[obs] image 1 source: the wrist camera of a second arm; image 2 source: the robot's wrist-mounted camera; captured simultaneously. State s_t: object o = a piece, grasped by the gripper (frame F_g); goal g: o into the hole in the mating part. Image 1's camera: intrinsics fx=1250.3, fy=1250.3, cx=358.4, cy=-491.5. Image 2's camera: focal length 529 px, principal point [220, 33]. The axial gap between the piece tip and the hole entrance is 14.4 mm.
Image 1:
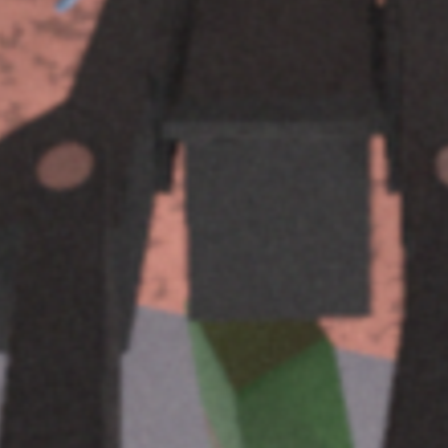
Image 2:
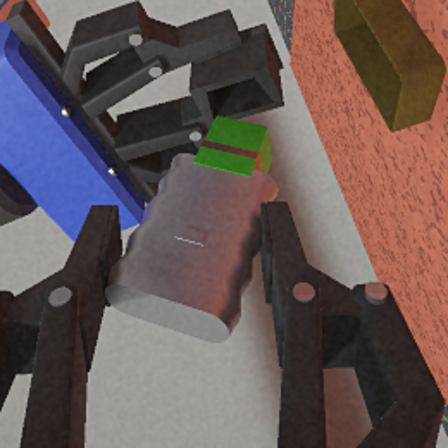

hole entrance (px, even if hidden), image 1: [286, 212]
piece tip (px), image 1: [257, 321]
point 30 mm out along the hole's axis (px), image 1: [289, 432]
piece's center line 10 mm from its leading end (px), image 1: [273, 408]
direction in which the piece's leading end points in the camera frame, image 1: [-0.19, -0.98, 0.04]
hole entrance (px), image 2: [237, 98]
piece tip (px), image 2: [241, 135]
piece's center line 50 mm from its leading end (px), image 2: [188, 259]
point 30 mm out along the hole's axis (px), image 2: [238, 164]
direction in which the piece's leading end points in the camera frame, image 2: [0.30, -0.47, 0.83]
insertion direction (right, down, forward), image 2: [0.01, -0.57, 0.82]
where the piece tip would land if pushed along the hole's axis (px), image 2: [240, 105]
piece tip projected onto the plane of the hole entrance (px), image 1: [254, 213]

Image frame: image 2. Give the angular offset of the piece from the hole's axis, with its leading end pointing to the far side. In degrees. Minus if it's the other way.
6

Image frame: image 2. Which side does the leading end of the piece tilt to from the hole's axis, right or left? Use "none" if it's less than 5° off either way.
right

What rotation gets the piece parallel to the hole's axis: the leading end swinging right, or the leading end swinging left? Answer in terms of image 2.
left

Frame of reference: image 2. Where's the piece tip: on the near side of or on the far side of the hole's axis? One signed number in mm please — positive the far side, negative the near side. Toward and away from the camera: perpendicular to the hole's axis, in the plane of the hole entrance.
3

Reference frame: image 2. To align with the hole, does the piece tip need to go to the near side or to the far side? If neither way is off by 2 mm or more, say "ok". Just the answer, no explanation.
near side

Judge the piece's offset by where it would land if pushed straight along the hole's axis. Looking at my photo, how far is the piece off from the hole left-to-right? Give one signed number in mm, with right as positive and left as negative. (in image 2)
+1 mm

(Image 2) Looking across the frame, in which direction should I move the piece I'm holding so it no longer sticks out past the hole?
To the left.

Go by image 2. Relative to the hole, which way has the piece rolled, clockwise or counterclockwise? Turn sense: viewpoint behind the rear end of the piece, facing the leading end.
clockwise

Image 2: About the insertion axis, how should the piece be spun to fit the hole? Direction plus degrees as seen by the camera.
CCW 23°

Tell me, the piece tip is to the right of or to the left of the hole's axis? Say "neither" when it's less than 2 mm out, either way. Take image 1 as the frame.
left
